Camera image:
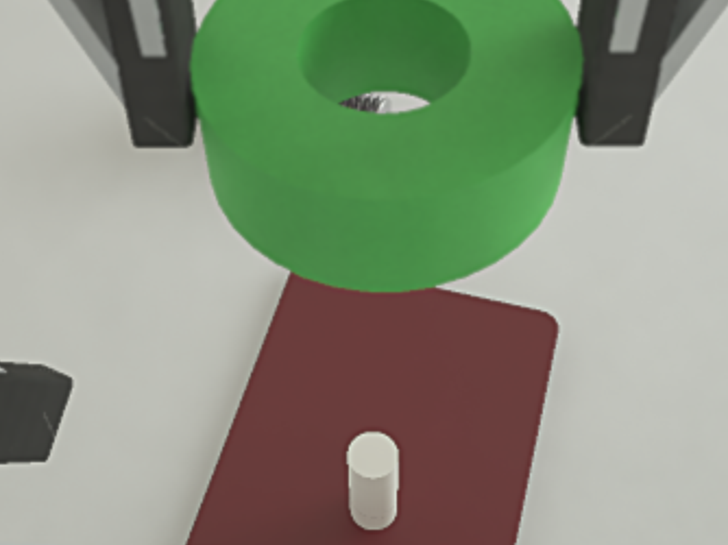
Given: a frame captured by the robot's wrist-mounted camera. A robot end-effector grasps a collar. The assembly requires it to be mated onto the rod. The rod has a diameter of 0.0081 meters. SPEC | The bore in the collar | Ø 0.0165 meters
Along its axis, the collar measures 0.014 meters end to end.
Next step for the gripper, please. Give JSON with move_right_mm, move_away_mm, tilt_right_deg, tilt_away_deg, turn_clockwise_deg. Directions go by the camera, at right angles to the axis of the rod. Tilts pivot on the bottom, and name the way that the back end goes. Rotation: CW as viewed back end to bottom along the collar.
{"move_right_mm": -1.4, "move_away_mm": 2.9, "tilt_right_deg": 0, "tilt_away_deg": 0, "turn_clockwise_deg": 0}
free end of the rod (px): (372, 454)
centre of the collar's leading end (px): (383, 148)
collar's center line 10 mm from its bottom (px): (383, 80)
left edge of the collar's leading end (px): (209, 150)
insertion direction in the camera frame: [0.07, 0.61, 0.79]
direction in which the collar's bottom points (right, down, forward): [0.07, 0.61, 0.79]
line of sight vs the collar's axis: 42 degrees

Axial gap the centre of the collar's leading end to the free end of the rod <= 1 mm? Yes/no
no
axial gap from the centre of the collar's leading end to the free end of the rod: 76.7 mm
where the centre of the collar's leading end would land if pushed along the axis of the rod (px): (381, 471)
